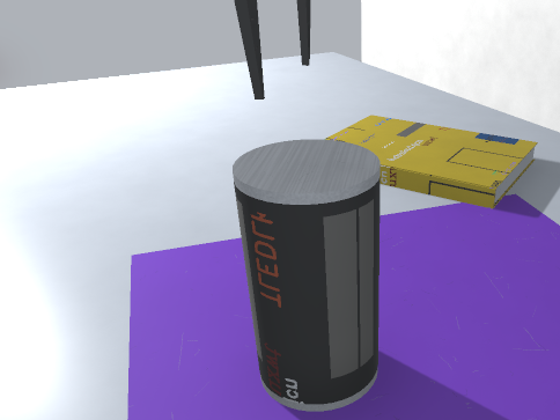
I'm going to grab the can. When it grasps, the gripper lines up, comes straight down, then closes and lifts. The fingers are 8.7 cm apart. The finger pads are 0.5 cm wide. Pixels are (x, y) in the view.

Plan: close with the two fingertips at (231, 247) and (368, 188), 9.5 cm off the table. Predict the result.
It's held firmly, and lifts cleanly.
